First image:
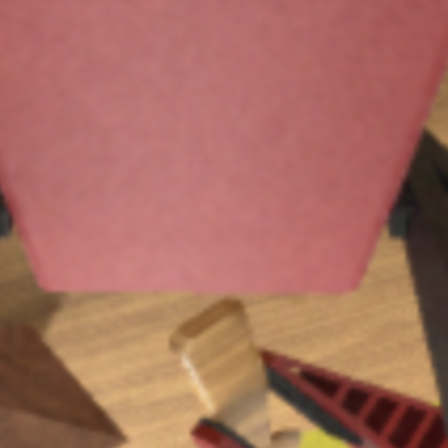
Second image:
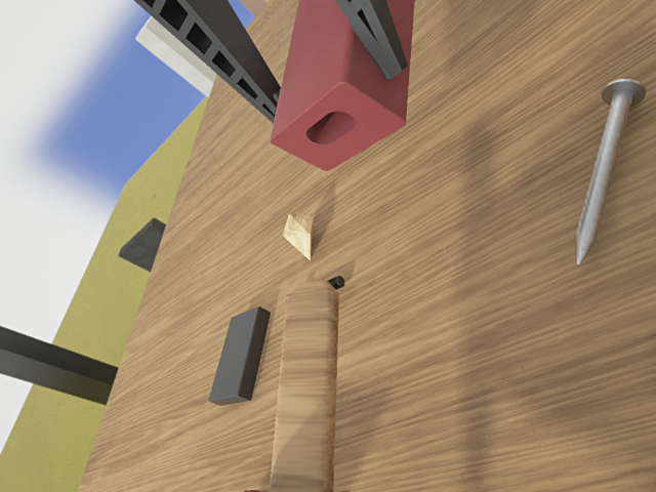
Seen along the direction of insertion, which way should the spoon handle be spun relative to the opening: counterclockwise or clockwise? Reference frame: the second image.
It should be spun counterclockwise.
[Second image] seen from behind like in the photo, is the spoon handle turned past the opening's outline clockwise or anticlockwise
clockwise
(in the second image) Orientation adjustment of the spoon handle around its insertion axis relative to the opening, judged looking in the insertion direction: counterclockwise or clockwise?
counterclockwise
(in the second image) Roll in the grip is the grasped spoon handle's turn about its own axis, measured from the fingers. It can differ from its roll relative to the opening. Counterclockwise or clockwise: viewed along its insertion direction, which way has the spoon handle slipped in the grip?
It has slipped counterclockwise in the grip.
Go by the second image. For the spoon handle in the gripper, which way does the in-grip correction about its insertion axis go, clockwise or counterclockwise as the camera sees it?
clockwise
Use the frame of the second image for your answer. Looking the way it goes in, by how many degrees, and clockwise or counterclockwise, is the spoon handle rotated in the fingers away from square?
It's rotated 23° counterclockwise away from square.
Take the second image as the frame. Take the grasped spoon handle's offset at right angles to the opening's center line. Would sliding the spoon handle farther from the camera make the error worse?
Yes
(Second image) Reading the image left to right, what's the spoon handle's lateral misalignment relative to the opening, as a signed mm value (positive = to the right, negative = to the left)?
+1.8 mm
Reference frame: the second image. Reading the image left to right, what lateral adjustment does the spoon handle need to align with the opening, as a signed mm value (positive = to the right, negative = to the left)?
-1.8 mm
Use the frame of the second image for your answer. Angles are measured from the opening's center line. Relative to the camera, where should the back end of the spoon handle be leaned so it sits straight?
Away from the camera
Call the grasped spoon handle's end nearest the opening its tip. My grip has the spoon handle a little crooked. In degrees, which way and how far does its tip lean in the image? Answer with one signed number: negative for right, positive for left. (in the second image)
4°
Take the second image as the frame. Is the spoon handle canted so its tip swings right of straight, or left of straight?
Left
